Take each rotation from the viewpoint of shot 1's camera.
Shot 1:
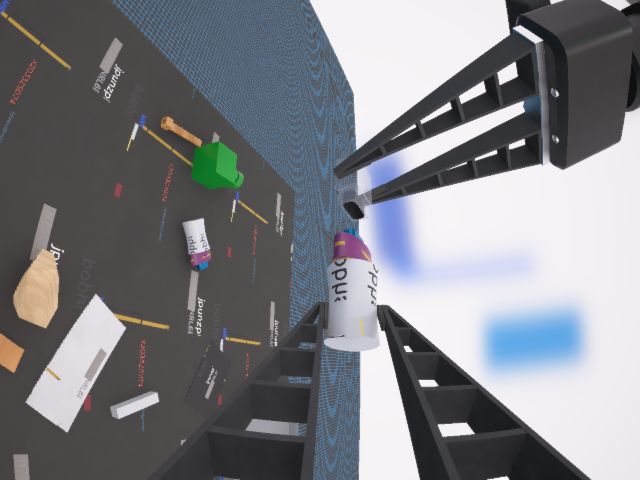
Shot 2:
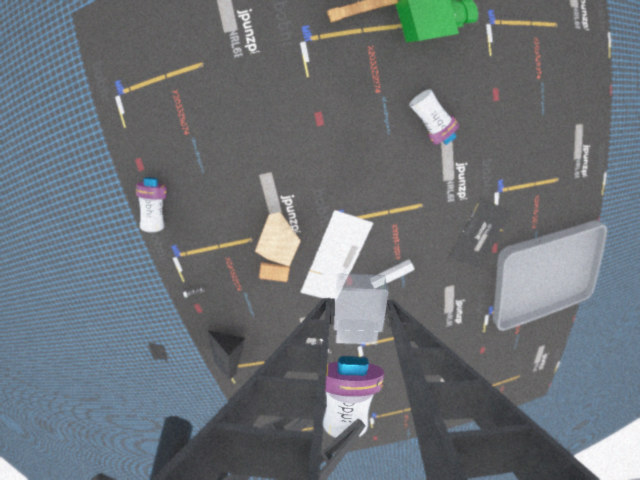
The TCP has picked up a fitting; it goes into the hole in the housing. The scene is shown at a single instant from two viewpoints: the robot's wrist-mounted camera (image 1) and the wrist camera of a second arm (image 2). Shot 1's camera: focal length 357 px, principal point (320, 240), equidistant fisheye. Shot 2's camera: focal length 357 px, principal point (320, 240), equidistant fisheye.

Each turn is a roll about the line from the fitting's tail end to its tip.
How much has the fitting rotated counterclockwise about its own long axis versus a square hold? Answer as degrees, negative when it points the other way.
28
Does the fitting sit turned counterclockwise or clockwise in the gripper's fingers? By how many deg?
counterclockwise, 28 deg
